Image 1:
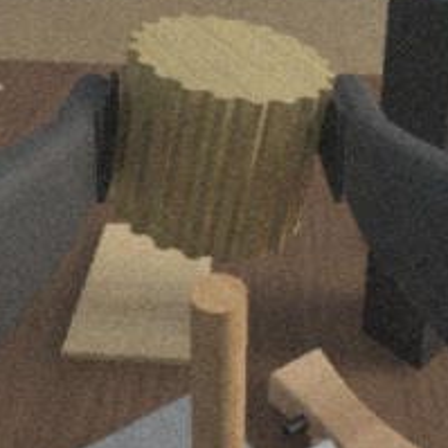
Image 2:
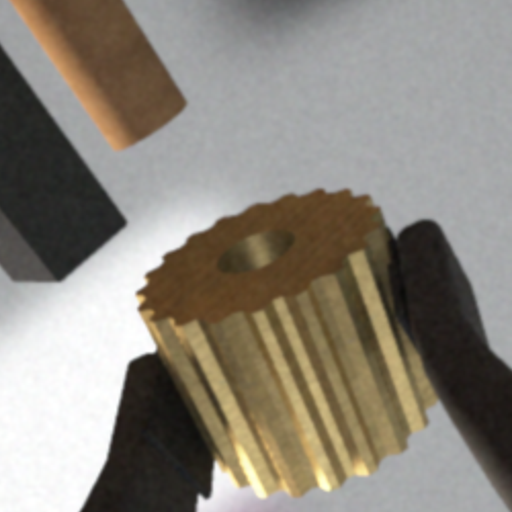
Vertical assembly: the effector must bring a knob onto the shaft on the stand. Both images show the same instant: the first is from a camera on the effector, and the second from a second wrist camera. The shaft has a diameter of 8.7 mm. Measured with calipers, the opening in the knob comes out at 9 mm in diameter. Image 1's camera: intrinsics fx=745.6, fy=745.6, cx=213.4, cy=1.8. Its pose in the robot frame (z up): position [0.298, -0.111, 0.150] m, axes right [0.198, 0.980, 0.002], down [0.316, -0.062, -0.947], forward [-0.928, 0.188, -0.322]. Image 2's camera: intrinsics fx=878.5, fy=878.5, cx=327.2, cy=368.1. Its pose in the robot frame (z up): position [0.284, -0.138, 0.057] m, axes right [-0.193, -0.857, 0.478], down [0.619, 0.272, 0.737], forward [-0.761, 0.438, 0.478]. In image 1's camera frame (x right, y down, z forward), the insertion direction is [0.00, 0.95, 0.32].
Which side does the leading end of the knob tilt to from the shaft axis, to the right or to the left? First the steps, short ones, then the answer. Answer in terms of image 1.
Leading end at (204, 198)
20 mm back along its center line: (229, 72)
If it were straight, that would be at (203, 70)
The difference has a component of 25.3 px to the right
At about 7.4 px/mm, that's 25.3 / 7.4 = 3.4 mm
Its tail end leans asin(3.4 / 20) = 10° that way, so its leading end points to the left
Answer: Left
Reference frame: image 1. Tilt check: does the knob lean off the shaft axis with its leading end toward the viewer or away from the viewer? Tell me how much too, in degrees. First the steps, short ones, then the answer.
If it were straight, the knob would be seen about 57° from end-on
It's seen about 57° from end-on
Its tail end leans 57 - 57 = 0°
Answer: 0 deg
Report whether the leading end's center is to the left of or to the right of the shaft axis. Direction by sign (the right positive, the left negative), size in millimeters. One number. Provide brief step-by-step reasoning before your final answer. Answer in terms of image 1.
Leading end at (204, 198), shaft at (218, 292)
Gap along the axis ≈ 16.5 mm
Pushed straight on, it lands at (204, 292)
Its miss has a component of 14.0 px to the left
Scale that way ≈ 6.63 px/mm
Offset = 14.0 / 6.63 = 2.1 mm
Answer: -2.1
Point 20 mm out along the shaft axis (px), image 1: (218, 176)
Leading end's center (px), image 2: (255, 251)
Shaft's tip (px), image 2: (150, 125)
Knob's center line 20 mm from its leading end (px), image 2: (317, 397)
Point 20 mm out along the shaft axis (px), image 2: (255, 285)
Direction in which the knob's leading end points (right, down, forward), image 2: [-0.32, -0.79, -0.52]
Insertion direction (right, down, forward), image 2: [-0.48, -0.74, -0.48]
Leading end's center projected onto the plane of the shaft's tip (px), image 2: (168, 115)
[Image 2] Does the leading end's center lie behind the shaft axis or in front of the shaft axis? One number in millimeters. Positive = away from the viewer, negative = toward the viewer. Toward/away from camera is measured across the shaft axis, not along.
-0.7
